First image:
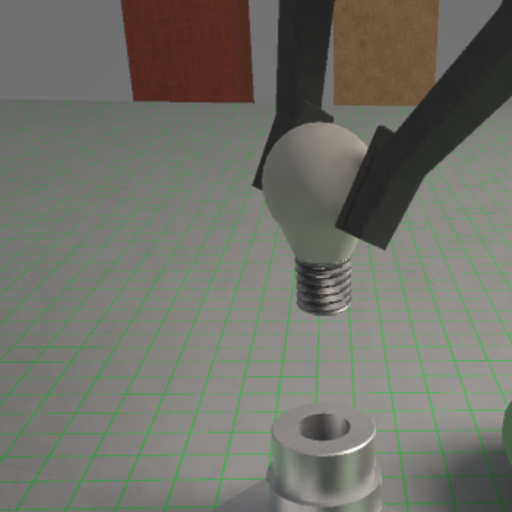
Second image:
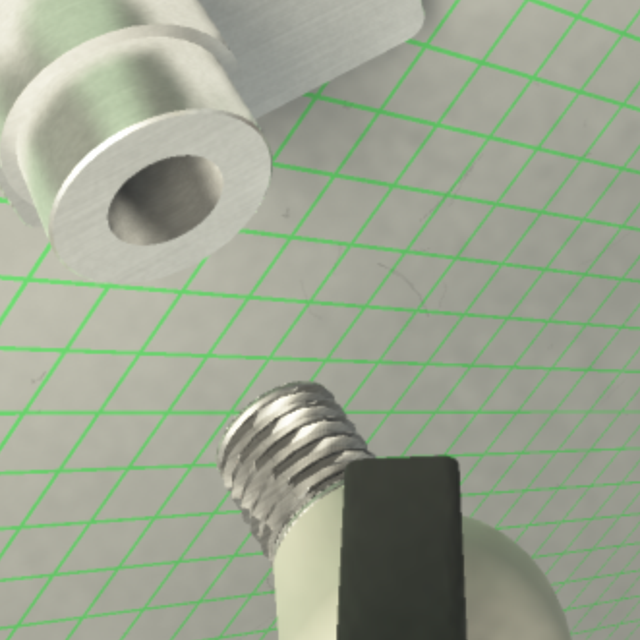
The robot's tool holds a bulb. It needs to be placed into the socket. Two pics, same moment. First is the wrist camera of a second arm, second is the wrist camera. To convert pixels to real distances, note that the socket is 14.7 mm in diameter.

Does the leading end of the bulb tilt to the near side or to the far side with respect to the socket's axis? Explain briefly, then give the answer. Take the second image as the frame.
If it were straight, the bulb would be seen about 60° from end-on
It's seen about 56° from end-on
Its tail end leans 60 - 56 = 4° to the near side, so its leading end points to the far side
Answer: Far side
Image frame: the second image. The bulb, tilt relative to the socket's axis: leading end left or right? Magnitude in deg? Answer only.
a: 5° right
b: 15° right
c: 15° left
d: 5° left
d
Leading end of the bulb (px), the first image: [324, 304]
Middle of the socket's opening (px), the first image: [323, 426]
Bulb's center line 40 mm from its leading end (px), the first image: [319, 140]
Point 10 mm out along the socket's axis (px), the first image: [323, 394]
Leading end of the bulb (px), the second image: [273, 429]
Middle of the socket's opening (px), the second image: [166, 200]
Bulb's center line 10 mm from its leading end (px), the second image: [318, 501]
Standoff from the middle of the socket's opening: 35.3 mm
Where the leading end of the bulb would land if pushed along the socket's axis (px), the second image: [161, 202]
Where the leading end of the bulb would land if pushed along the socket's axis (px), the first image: [325, 426]
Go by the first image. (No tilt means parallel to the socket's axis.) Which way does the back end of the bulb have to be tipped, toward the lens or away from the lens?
Away from the lens
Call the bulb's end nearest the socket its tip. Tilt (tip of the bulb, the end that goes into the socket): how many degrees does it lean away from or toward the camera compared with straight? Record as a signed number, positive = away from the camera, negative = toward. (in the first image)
6°
